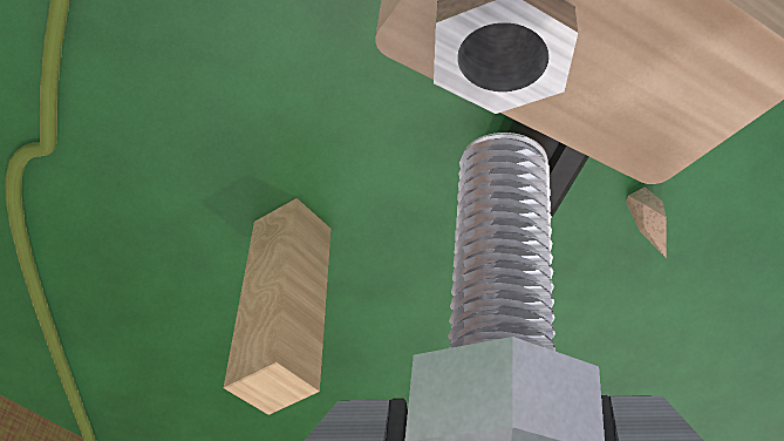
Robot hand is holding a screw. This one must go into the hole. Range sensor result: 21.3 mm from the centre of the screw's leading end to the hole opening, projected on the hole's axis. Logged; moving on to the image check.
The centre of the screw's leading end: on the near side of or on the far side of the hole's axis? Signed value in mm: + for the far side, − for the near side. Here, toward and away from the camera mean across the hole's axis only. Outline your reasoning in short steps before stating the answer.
Tip at [504, 159], hole at [503, 59]
Gap along the axis ≈ 21.3 mm
Pushed straight in, it lands at [503, 77]
Its miss has a component of 18.4 px to the far side
Scale that way ≈ 3.83 px/mm
Offset = 18.4 / 3.83 = 4.8 mm
=> 4.8

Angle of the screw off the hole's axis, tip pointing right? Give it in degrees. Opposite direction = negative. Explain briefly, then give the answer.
Tip at [504, 159]
30 mm back along its center line: [502, 311]
If it were straight, that would be at [507, 311]
The difference has a component of 4.8 px left
At about 6.6 px/mm, that's 4.8 / 6.6 = 0.7 mm
Its rear end leans asin(0.7 / 30) = 1° that way, so its tip points right
=> 1
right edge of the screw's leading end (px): [545, 159]
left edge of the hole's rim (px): [457, 60]
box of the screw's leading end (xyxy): [464, 132, 545, 185]
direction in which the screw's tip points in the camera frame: [0.03, -0.77, 0.63]
